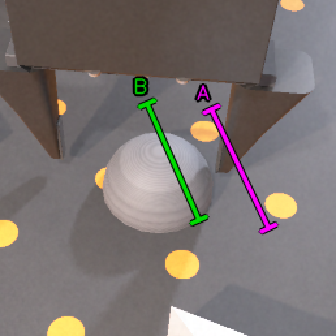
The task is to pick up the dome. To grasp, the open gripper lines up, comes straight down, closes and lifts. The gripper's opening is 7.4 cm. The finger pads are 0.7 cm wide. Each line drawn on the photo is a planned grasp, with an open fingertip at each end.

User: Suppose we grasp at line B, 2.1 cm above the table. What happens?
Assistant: It slips out of the fingers as they lift.
